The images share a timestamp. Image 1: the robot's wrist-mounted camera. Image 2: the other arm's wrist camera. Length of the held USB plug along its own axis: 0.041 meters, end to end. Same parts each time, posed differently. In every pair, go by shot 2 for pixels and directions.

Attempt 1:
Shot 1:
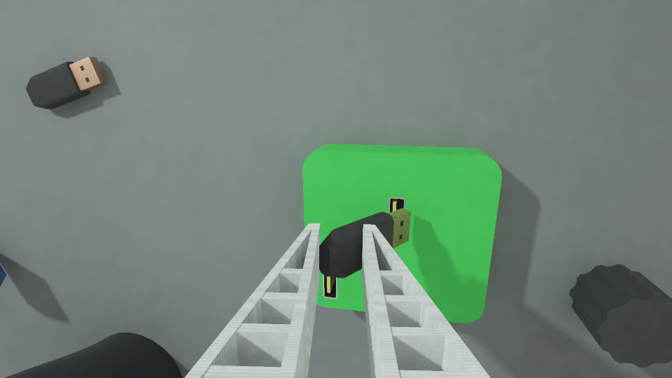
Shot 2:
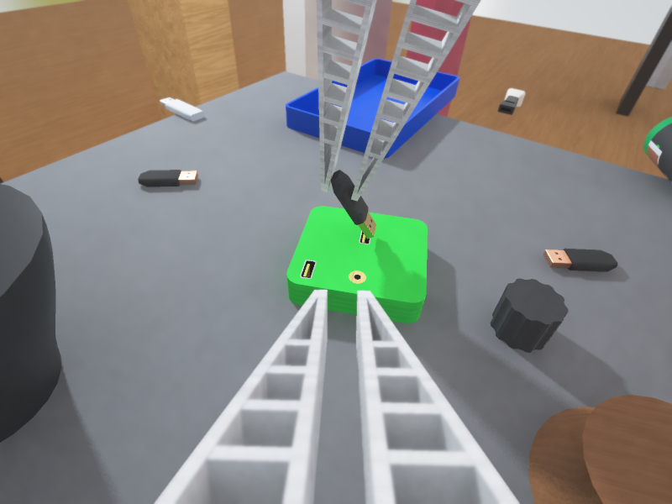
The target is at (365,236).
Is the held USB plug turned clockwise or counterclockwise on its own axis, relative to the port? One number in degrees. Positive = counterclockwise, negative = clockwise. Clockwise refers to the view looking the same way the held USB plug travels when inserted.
-1

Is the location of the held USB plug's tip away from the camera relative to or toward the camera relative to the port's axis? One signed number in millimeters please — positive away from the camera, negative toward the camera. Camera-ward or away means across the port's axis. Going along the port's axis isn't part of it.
-2

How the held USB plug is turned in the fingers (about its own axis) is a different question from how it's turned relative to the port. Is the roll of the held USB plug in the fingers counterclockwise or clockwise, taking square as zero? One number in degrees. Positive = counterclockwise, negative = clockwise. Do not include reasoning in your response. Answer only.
0

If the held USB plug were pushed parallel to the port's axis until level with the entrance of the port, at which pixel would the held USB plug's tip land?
(371,239)

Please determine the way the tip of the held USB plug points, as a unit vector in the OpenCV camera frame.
[0.52, 0.70, 0.49]

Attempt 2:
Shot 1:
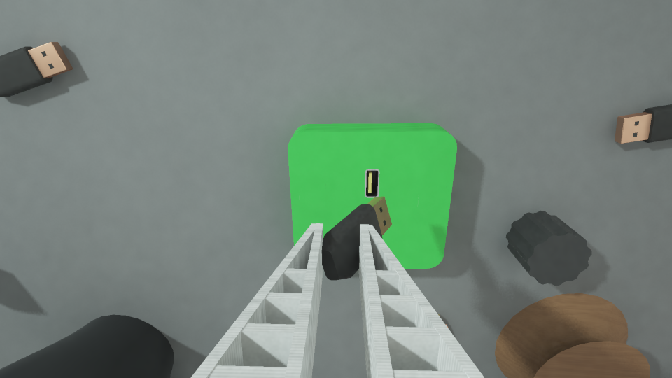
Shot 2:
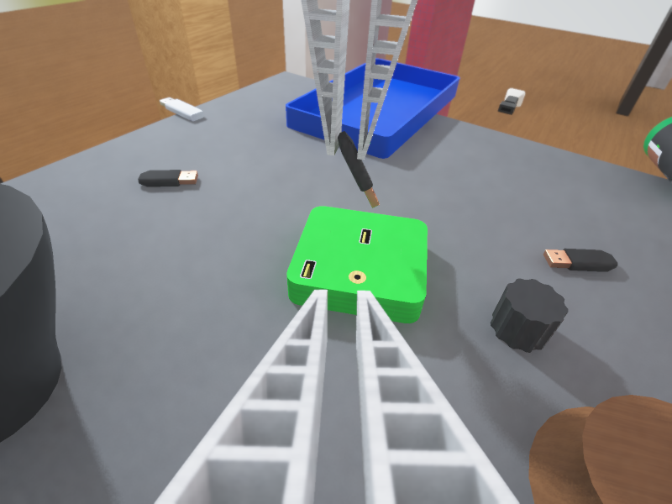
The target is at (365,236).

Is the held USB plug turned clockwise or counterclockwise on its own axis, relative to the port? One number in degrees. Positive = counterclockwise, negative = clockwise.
18

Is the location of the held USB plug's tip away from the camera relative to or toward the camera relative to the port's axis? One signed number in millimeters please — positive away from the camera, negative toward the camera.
-1

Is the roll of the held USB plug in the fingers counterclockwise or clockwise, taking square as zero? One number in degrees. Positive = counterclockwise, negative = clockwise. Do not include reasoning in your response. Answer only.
19

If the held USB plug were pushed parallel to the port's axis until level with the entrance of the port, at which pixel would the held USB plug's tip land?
(369,238)

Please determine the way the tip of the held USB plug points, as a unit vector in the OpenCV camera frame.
[0.44, 0.71, 0.55]

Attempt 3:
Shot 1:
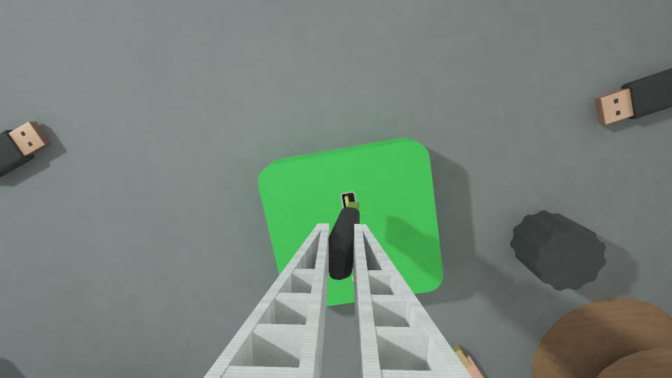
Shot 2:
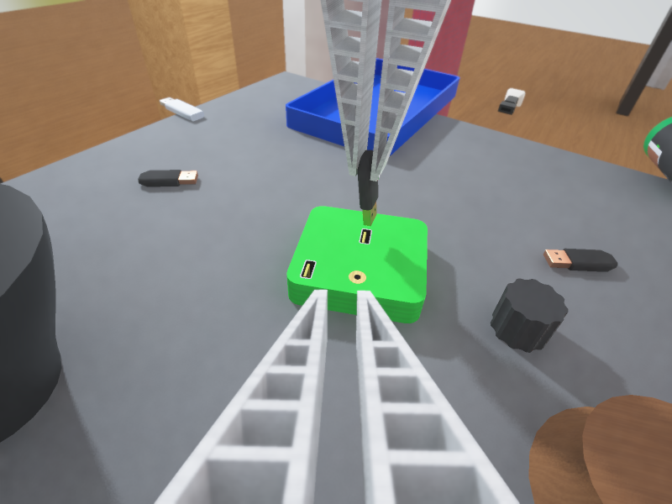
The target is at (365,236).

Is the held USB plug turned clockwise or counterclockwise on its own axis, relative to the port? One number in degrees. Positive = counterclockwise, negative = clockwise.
-11

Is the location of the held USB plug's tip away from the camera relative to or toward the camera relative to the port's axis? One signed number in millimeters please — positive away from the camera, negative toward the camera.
0

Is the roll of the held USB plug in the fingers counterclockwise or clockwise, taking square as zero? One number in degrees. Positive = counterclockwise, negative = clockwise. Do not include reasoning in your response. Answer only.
0

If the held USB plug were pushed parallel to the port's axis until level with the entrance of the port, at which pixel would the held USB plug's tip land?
(368,236)

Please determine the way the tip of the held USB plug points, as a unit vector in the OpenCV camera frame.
[0.10, 0.74, 0.66]

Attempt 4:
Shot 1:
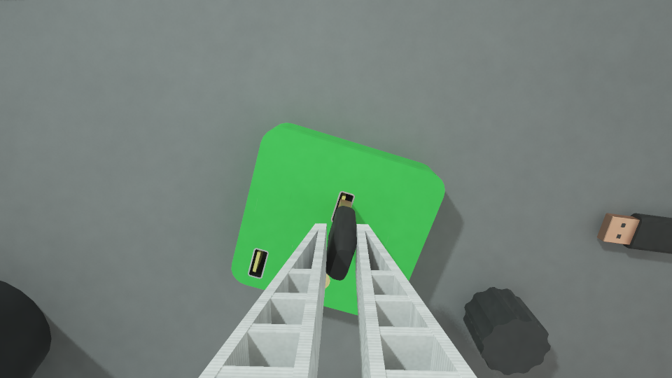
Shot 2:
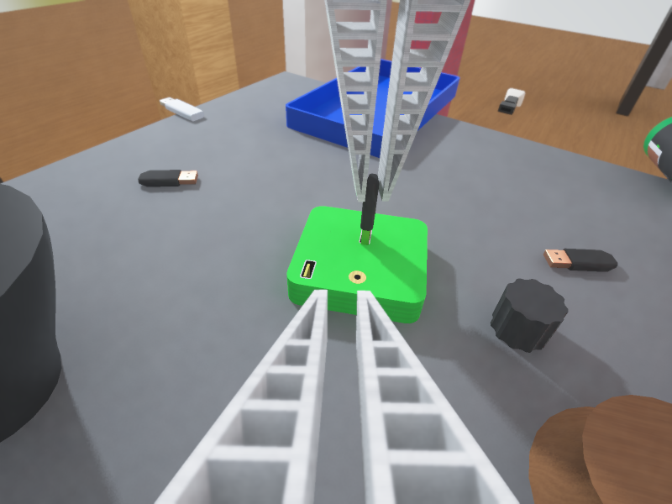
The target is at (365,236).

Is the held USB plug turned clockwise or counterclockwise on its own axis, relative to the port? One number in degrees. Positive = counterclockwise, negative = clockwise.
1

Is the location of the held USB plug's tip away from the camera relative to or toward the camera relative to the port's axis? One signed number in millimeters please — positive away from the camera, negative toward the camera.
-2

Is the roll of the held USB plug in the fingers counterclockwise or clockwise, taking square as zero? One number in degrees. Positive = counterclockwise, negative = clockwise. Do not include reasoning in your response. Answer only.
-15

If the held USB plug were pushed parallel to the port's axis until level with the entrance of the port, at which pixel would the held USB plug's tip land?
(365,238)

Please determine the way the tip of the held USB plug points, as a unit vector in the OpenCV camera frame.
[-0.04, 0.73, 0.68]

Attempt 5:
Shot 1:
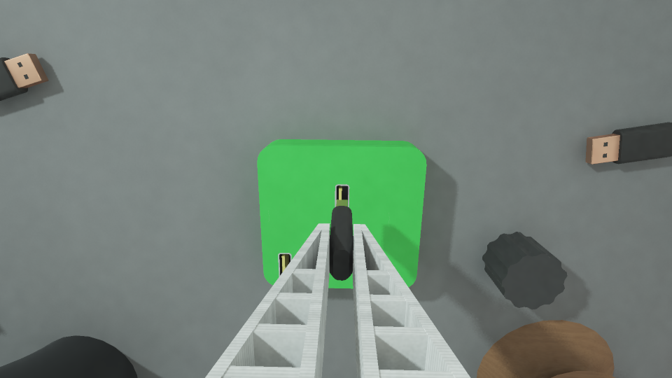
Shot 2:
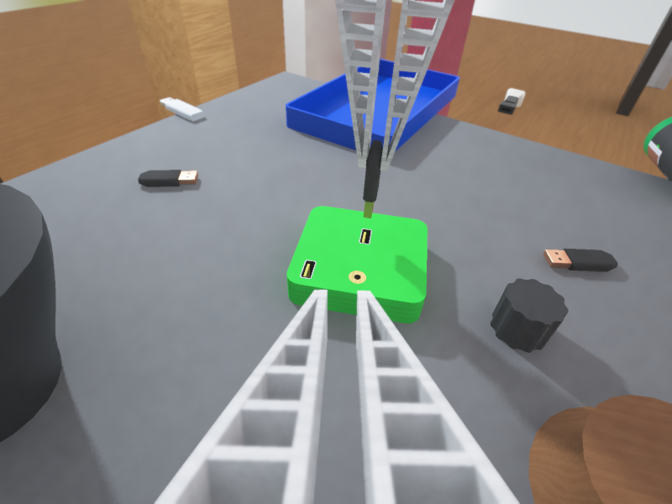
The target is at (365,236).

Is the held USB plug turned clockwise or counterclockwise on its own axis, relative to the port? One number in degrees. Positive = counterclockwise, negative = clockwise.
0

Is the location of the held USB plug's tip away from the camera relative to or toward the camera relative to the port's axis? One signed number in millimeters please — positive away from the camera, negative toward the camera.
0

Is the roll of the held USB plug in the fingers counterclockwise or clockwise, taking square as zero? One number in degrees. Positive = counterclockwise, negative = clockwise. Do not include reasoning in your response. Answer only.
0

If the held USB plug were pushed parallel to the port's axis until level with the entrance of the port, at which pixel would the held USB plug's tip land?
(365,236)

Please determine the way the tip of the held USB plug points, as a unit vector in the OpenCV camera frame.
[-0.04, 0.73, 0.68]

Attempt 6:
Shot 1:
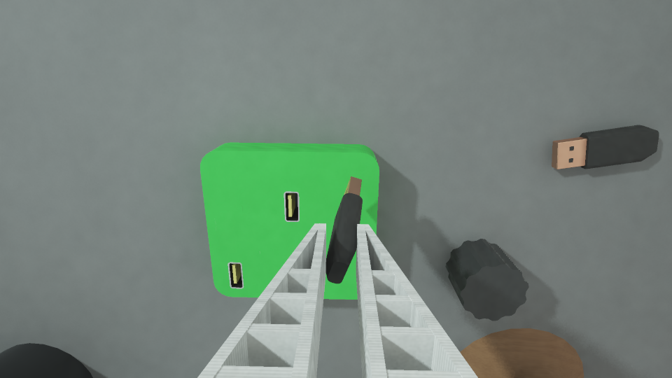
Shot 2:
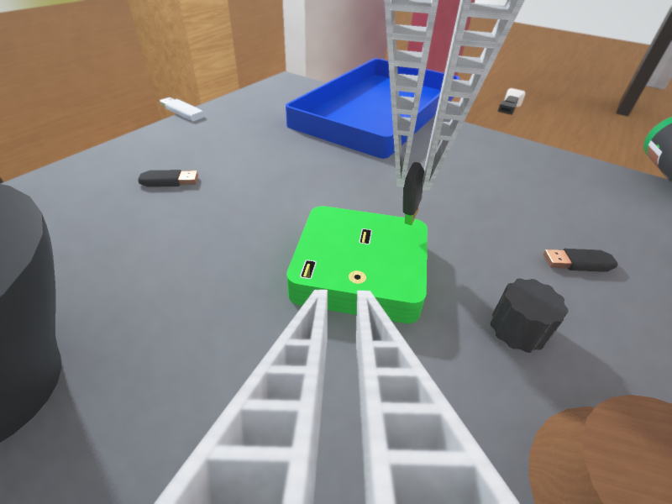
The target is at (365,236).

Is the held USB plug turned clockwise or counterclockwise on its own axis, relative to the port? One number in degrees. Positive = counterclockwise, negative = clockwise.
-16

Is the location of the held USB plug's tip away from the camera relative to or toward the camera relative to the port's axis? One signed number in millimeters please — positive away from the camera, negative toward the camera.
12

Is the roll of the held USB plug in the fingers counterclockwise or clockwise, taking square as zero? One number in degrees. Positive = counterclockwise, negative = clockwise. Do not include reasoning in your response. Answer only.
-15

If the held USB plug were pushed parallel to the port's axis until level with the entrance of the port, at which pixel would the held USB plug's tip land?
(408,230)

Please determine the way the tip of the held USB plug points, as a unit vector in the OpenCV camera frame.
[0.14, 0.50, 0.85]
